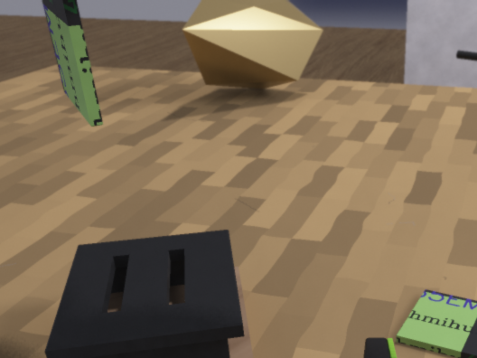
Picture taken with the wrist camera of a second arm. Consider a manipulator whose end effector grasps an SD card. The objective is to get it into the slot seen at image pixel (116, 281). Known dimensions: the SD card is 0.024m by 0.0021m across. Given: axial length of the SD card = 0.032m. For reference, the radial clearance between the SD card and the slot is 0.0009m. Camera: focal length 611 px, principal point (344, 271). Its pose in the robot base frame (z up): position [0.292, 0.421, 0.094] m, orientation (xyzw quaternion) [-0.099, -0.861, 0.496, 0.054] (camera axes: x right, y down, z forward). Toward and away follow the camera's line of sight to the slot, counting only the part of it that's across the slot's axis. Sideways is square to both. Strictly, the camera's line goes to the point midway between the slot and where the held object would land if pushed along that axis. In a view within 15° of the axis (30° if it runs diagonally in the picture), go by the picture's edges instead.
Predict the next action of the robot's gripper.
Swing the SD card's top 2.4° away from the viewer, pivoting on its leading end. Roll it 18.6° clockwise, as seen from its top. Shift the SD card 0.9 mm to the left and 5.5 mm away from the viewer. Then slide it straight in.

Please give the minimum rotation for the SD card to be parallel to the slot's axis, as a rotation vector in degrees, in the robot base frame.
[2, 0, 0]

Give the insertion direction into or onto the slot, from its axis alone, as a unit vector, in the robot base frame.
[0.00, 0.00, -1.00]

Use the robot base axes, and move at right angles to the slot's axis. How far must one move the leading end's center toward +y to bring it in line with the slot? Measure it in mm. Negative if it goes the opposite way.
-5.3

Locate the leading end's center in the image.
(82, 107)

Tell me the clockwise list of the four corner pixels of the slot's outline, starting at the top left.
(112, 256), (129, 254), (120, 310), (101, 313)

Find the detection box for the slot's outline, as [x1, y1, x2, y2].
[101, 254, 129, 313]

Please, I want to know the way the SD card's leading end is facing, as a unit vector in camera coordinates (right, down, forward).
[0.00, 0.84, 0.54]

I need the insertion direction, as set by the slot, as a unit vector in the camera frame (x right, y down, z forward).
[0.01, 0.86, 0.50]

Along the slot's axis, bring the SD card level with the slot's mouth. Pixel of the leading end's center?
(123, 292)
